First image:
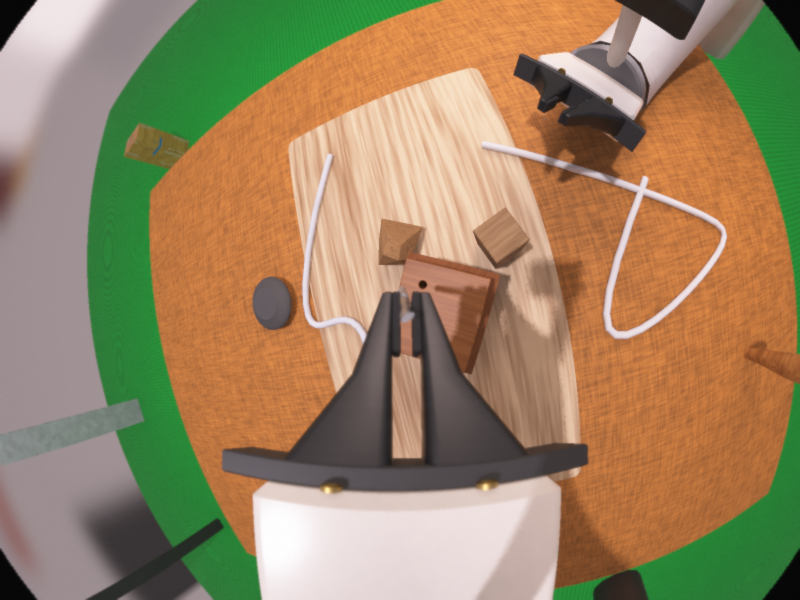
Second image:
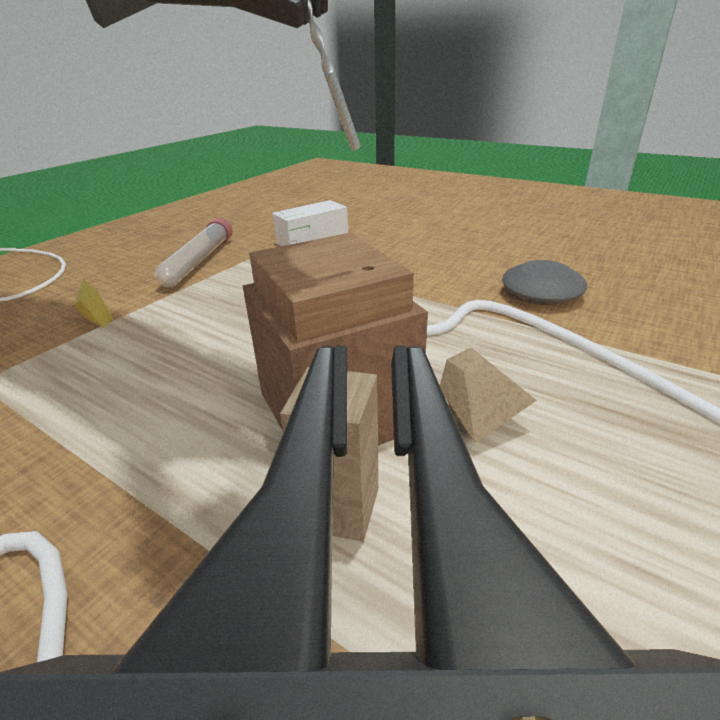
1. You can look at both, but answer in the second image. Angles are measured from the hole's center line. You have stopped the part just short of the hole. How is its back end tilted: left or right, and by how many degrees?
Left, 17.9°

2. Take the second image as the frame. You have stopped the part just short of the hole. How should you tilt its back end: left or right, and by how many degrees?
Right, 17.9°

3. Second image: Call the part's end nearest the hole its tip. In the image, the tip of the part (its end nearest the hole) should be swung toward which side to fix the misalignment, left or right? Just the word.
left

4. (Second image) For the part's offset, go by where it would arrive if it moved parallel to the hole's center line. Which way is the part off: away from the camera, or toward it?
away

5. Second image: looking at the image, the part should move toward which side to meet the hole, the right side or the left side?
the right side

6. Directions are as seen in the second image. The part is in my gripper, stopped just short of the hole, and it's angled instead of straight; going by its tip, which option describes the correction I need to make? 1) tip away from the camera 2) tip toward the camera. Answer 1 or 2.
2
